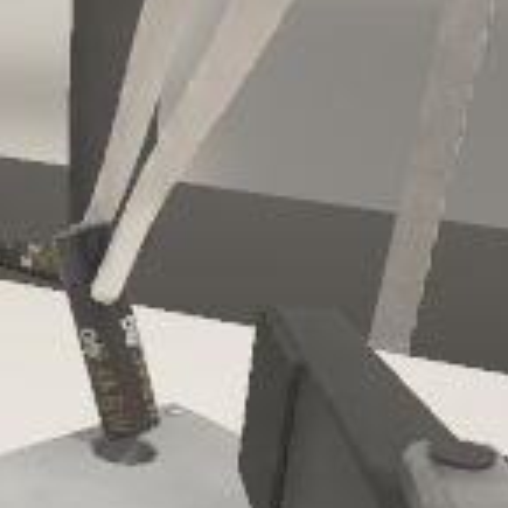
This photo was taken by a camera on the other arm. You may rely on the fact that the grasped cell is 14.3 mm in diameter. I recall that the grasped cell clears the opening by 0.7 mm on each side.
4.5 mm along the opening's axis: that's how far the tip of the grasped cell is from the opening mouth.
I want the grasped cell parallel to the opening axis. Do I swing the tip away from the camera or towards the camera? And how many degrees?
8° away

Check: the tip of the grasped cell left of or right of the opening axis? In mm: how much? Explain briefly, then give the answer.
Tip at [132, 429], opening at [124, 449]
Gap along the axis ≈ 4.5 mm
Pushed straight in, it lands at [130, 446]
Its miss has a component of 5.7 px right
Scale that way ≈ 4.07 px/mm
Offset = 5.7 / 4.07 = 1.4 mm
Answer: 1.4 mm right

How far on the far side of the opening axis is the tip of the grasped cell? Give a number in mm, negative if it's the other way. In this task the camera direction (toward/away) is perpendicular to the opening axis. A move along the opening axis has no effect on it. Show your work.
Tip at [132, 429], opening at [124, 449]
Gap along the axis ≈ 4.5 mm
Pushed straight in, it lands at [130, 446]
Its miss has a component of 3.8 px away from the camera
Scale that way ≈ 1.76 px/mm
Offset = 3.8 / 1.76 = 2.2 mm
Answer: 2.2

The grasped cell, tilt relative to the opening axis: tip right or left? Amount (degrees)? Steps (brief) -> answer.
Tip at [132, 429]
50 mm back along its center line: [81, 229]
If it were straight, that would be at [156, 228]
The difference has a component of 76.1 px left
At about 4.39 px/mm, that's 76.1 / 4.39 = 17.3 mm
Its back end leans asin(17.3 / 50) = 20° that way, so its tip points right
Answer: 20° right
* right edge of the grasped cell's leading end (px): [160, 422]
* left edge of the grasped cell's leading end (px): [104, 436]
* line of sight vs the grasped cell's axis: 75°
